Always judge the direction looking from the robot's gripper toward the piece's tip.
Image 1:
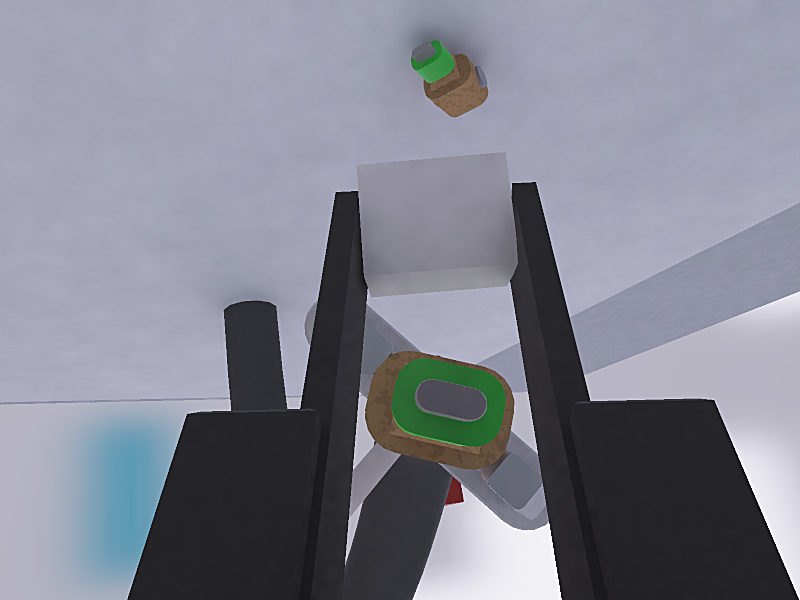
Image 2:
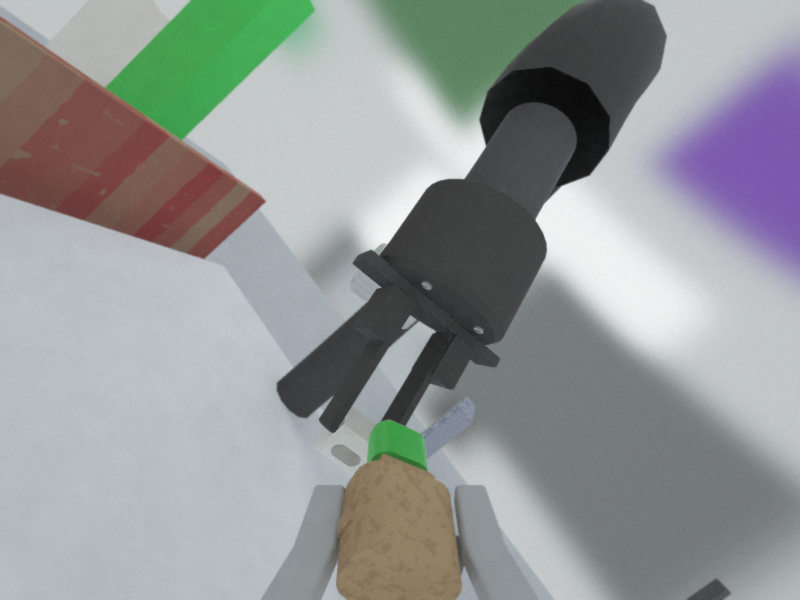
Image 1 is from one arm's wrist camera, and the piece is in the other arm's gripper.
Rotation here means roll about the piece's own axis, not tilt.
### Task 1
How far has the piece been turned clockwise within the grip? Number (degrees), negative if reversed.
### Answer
29
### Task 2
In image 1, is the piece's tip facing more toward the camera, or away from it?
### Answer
toward
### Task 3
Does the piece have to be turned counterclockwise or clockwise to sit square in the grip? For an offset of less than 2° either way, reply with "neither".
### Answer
counterclockwise
